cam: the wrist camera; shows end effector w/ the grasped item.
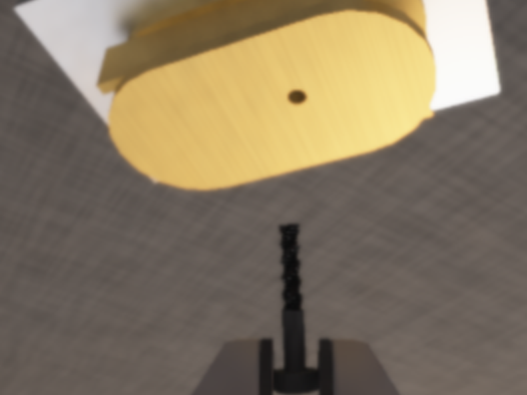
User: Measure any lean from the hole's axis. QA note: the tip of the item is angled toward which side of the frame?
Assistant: Left

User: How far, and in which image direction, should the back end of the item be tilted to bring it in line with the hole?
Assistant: 2.6° to the left

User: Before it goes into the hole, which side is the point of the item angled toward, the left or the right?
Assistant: It's angled toward the left.

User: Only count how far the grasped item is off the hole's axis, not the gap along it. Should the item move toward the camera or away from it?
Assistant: away

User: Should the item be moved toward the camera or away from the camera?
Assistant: away from the camera

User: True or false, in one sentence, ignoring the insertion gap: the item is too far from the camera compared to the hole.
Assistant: False, it is not too far from the camera.

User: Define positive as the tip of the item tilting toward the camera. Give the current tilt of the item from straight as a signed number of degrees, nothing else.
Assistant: 34.6

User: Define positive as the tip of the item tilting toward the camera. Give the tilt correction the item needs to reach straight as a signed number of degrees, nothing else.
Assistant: -34.6

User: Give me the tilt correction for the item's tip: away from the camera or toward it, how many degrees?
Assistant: Away from the camera, 34.6°

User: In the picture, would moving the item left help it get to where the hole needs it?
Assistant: No
